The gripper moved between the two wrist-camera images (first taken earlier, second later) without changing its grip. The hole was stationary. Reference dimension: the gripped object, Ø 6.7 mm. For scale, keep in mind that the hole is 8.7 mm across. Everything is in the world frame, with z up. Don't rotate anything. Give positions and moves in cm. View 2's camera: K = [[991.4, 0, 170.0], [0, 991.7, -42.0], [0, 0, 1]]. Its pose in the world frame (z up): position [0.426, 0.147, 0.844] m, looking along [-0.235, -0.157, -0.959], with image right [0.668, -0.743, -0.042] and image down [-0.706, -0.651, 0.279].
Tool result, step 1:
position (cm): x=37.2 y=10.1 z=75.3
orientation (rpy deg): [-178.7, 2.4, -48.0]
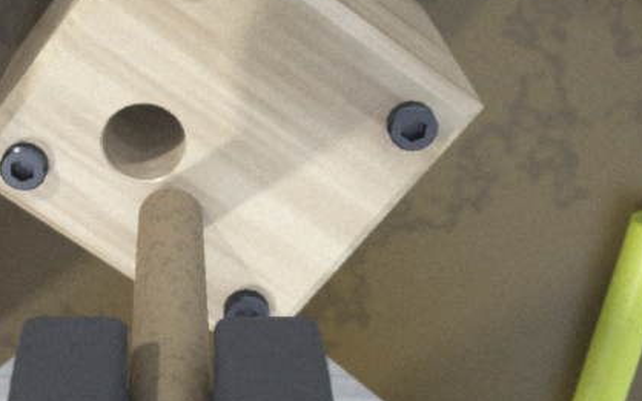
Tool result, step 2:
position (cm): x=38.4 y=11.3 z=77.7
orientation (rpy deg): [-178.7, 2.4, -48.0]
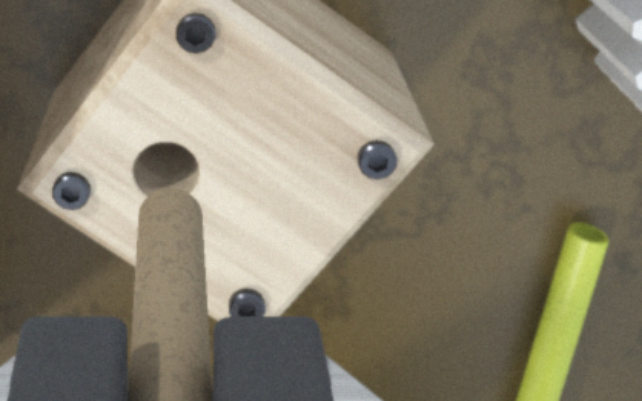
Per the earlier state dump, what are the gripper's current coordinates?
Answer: x=38.4 y=11.3 z=77.7
